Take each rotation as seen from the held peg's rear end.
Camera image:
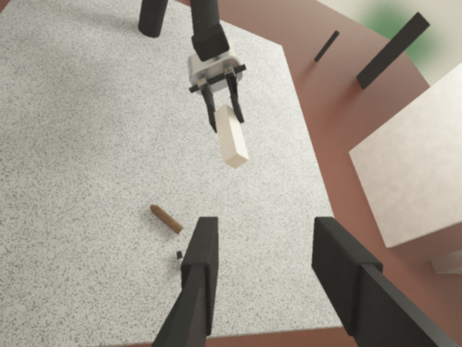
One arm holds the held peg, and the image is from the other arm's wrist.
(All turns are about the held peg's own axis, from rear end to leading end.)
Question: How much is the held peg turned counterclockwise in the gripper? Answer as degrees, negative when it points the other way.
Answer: -22

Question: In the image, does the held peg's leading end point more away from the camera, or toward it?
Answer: toward

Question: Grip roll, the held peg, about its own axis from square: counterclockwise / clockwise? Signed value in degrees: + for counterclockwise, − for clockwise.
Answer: -22
